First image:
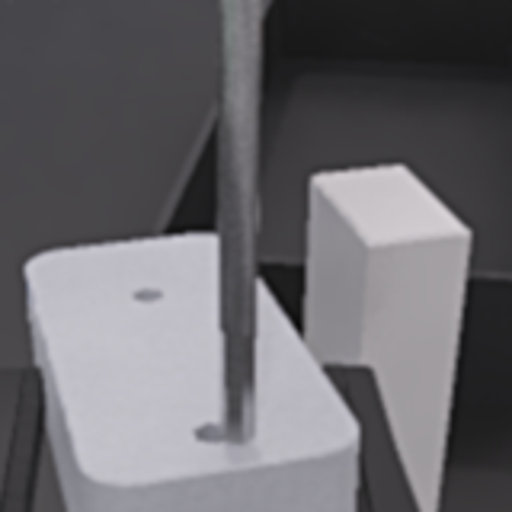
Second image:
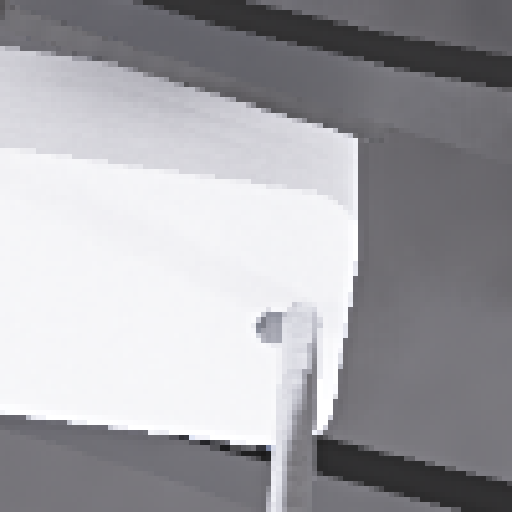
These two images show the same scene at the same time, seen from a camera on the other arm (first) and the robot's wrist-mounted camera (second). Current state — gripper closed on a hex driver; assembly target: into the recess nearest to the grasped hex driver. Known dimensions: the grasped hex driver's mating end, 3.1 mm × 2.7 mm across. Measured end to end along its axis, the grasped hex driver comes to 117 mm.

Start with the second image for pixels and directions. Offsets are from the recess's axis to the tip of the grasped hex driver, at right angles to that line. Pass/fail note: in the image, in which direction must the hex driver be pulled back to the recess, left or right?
Left
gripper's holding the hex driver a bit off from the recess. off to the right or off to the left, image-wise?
to the right
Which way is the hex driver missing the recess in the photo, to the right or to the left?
It's missing it to the right.
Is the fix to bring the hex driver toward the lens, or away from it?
Away from the lens, 1.5 mm.
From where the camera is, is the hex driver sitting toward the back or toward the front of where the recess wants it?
front
